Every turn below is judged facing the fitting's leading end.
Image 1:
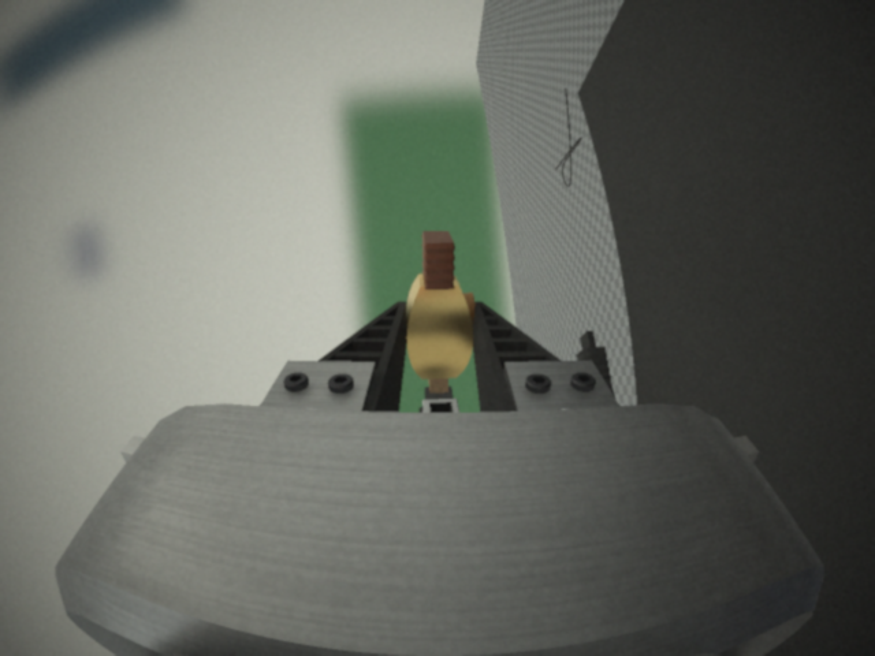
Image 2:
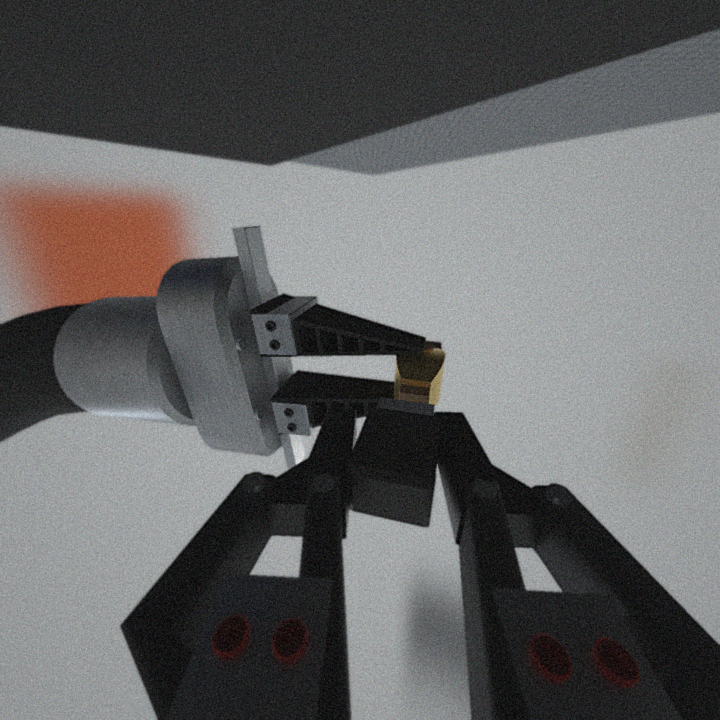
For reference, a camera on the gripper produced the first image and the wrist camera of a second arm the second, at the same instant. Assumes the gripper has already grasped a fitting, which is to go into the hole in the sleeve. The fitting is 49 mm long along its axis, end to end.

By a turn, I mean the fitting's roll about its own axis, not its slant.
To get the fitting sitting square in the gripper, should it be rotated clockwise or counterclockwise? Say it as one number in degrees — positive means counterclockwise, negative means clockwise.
5
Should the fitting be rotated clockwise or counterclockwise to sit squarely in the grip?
Counterclockwise
